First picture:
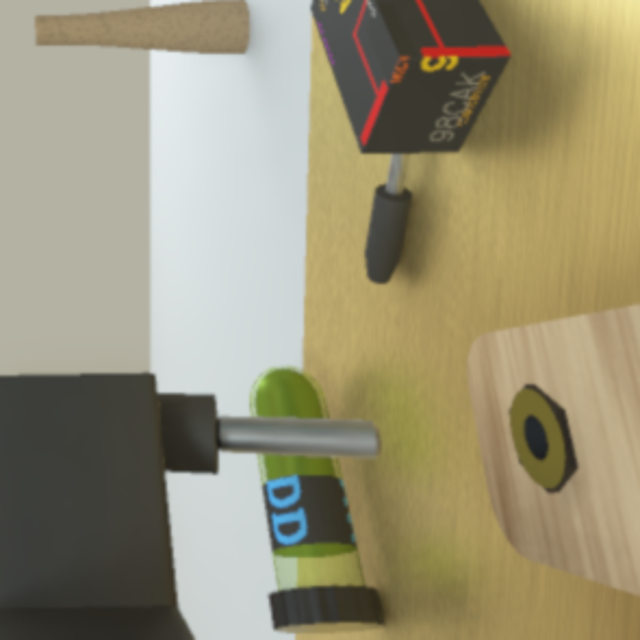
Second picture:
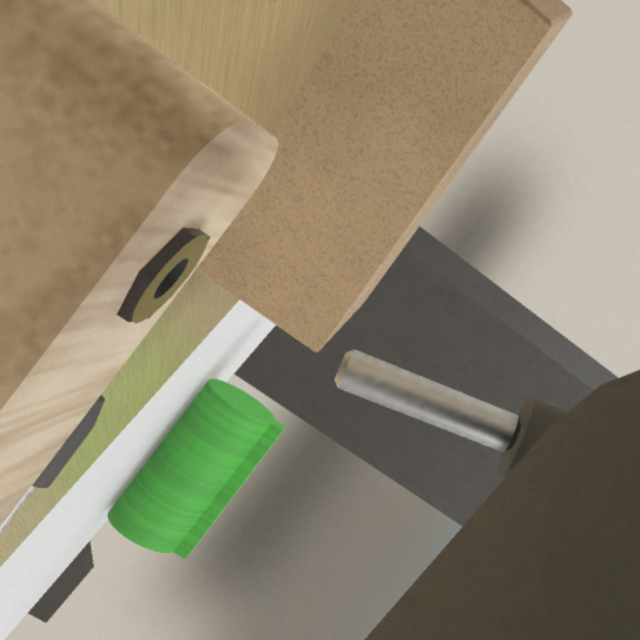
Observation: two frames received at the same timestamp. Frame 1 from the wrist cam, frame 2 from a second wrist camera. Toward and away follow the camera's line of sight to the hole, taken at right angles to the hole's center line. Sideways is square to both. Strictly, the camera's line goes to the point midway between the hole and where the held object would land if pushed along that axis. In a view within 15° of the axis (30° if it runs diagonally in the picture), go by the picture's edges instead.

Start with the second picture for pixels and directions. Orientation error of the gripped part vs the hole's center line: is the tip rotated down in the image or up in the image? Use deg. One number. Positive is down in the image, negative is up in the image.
14
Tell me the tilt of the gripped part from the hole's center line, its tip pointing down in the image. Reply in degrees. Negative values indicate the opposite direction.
14
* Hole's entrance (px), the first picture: (536, 437)
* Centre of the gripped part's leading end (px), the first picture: (379, 439)
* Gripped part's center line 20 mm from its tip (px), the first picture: (199, 433)
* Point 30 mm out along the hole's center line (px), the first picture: (261, 442)
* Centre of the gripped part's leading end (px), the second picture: (340, 366)
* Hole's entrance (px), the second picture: (170, 278)
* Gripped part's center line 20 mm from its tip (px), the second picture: (533, 443)
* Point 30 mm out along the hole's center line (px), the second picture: (446, 466)
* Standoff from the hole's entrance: 16.2 mm
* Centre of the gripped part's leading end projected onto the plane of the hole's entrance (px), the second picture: (185, 258)
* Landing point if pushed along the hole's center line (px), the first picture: (525, 437)
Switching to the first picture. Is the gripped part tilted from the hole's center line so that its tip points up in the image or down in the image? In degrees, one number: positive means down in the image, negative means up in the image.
3
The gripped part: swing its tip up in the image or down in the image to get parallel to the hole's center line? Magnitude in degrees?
Up, 3°
